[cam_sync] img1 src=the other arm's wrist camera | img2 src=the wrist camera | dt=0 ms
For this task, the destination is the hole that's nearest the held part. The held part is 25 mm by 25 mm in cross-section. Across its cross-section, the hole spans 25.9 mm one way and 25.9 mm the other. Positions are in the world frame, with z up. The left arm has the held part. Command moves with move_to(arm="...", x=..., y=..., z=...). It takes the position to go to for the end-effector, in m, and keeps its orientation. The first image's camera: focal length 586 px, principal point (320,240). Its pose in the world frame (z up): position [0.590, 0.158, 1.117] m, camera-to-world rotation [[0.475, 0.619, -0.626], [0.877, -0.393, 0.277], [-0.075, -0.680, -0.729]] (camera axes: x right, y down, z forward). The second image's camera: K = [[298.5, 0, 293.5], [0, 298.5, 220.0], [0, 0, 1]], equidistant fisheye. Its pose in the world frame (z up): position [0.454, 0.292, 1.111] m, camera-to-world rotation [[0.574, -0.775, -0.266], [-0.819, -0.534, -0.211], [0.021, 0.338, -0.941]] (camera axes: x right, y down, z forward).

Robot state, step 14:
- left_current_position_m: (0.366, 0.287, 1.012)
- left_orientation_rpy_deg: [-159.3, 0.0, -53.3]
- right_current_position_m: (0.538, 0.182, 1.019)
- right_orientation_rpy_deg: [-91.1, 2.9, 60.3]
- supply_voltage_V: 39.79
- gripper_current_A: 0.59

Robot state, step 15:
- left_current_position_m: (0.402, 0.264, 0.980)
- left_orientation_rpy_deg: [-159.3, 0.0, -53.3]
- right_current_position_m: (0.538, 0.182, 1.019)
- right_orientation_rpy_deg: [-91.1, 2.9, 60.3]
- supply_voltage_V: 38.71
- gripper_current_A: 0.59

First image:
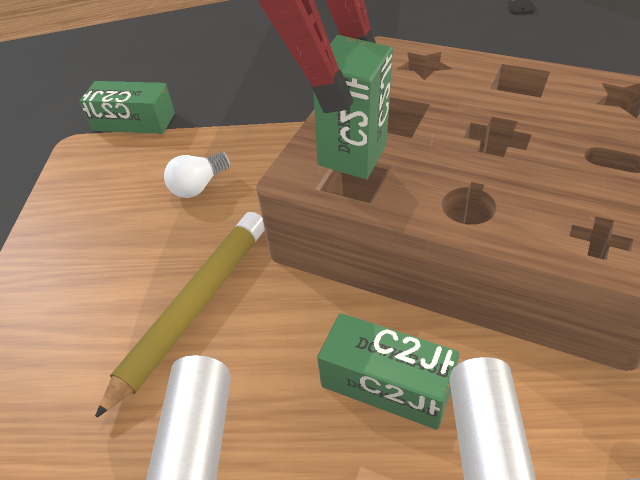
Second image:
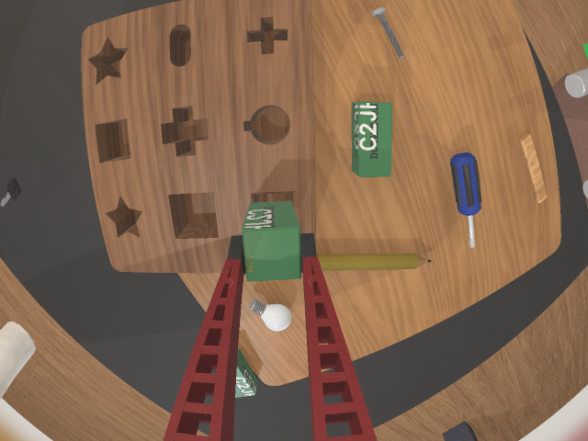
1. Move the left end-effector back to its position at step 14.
move_to(arm="left", x=0.366, y=0.287, z=1.012)
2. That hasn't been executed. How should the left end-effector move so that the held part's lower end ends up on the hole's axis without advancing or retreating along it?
move_to(arm="left", x=0.403, y=0.264, z=0.980)
